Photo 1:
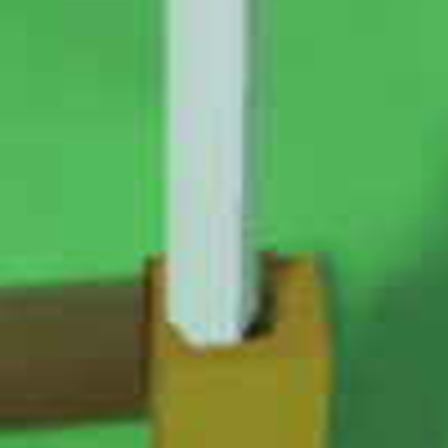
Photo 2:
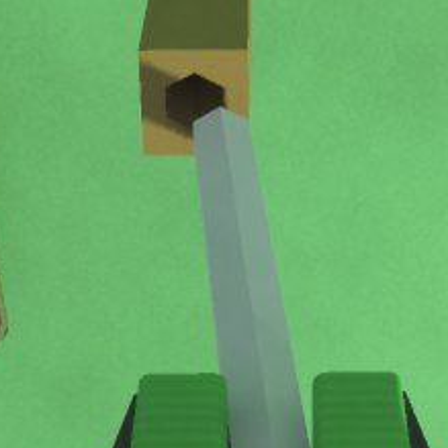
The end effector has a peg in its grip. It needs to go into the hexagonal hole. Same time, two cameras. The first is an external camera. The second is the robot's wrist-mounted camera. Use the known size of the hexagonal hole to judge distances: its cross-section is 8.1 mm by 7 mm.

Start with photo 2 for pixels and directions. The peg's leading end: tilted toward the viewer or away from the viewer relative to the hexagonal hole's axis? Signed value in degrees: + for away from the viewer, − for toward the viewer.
-1
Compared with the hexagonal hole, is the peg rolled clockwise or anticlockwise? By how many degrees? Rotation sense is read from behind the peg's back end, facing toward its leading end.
0 deg
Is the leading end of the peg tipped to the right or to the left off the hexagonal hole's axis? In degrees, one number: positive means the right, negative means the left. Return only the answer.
-6
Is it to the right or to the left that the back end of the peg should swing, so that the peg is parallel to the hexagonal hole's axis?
left
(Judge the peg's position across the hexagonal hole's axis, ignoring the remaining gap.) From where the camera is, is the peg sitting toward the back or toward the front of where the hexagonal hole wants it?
back
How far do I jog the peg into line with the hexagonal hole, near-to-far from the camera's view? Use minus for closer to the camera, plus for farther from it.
-2.6 mm
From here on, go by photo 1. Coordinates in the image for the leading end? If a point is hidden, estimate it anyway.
(212, 315)
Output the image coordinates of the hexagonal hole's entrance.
(241, 308)
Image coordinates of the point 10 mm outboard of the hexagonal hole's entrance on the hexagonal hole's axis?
(245, 223)
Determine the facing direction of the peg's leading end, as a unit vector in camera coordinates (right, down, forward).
[-0.02, 0.79, 0.61]
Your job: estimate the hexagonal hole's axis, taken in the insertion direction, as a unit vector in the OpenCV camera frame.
[-0.05, 0.85, 0.53]
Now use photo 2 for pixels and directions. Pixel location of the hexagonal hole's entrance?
(194, 103)
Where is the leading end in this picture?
(220, 133)
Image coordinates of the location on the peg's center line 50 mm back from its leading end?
(260, 394)
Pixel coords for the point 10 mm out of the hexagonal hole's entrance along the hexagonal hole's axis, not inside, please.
(190, 141)
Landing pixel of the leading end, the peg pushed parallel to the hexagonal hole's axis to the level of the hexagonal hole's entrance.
(221, 124)
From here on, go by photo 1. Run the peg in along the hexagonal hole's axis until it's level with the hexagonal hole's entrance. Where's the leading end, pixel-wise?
(211, 335)
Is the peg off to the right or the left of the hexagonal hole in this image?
The left
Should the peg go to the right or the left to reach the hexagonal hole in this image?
The right
